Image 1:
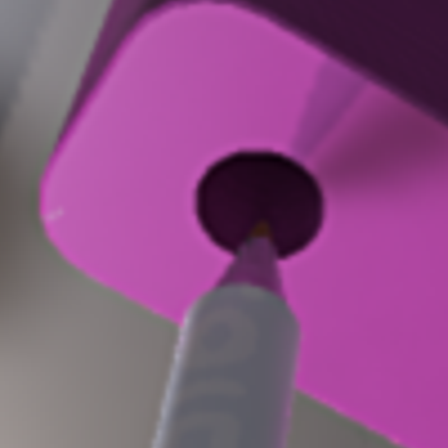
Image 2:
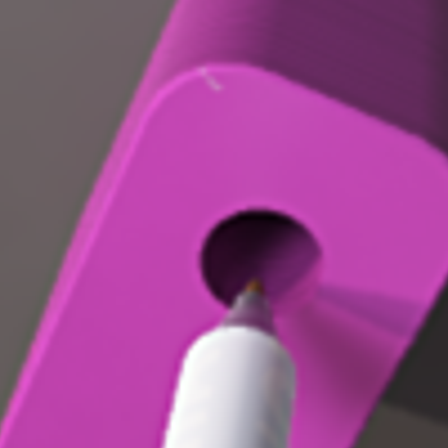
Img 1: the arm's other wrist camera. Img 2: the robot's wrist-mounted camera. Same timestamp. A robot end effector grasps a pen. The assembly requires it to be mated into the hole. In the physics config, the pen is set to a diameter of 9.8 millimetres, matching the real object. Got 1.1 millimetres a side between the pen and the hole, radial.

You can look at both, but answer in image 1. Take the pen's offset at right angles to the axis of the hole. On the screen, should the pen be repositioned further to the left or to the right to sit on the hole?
It should be repositioned further to the left.
